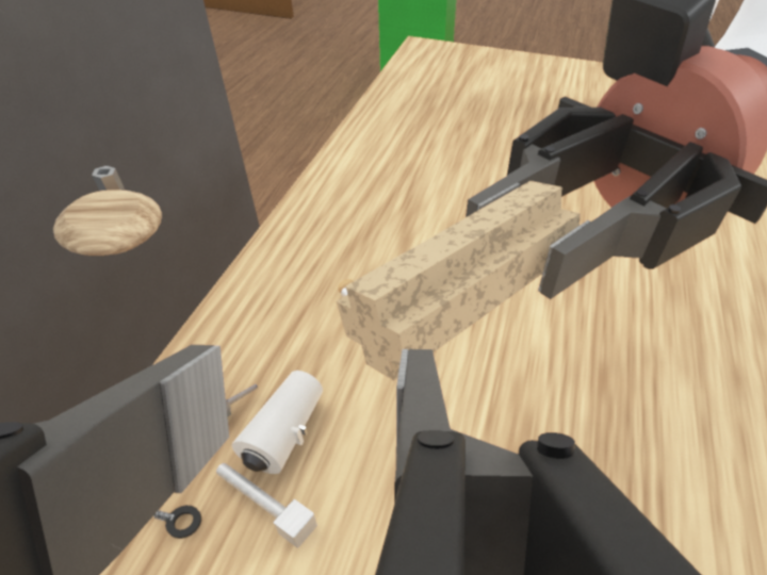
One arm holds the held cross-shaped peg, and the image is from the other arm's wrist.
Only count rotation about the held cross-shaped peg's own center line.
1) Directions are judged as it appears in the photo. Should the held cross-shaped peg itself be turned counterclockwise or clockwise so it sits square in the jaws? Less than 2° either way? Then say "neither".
clockwise
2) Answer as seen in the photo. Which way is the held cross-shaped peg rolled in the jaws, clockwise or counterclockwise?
counterclockwise
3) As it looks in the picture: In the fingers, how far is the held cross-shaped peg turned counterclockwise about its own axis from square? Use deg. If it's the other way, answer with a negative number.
15
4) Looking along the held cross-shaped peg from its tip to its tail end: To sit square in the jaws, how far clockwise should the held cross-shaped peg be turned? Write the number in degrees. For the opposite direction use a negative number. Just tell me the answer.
15
